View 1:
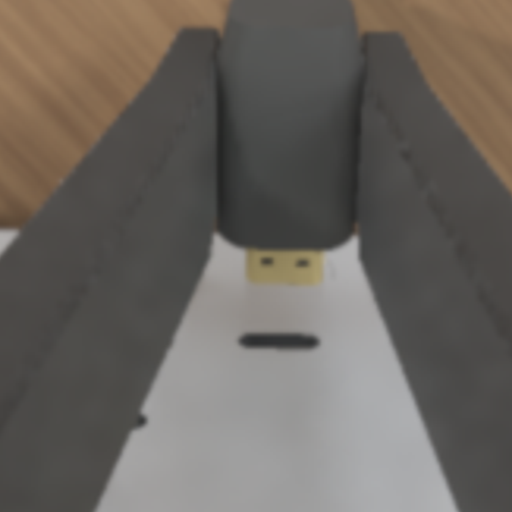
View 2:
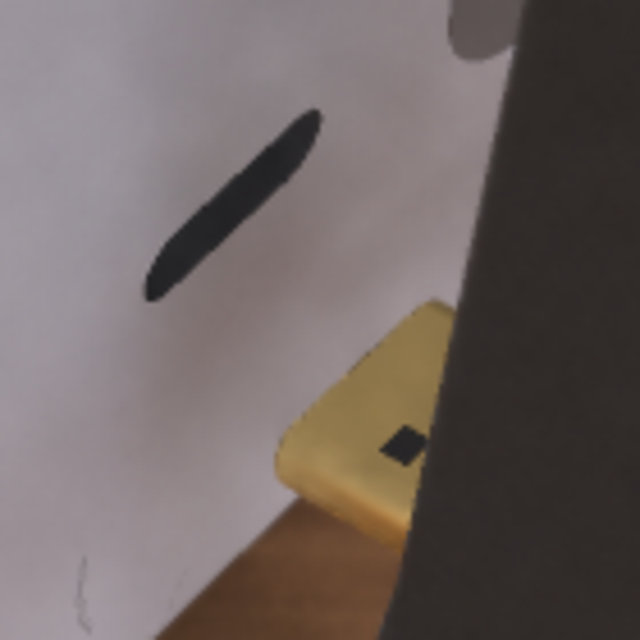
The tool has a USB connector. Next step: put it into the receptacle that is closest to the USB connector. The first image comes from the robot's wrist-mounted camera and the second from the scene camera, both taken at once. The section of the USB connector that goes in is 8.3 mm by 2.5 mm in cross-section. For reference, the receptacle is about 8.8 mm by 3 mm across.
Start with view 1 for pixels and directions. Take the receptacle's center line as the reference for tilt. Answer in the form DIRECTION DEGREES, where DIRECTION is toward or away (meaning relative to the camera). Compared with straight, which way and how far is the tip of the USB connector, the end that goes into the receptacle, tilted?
away 7

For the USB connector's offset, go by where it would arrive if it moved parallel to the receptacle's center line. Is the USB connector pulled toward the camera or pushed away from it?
pushed

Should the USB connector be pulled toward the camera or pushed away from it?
pulled

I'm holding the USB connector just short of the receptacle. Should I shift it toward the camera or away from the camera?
I should shift it toward the camera.
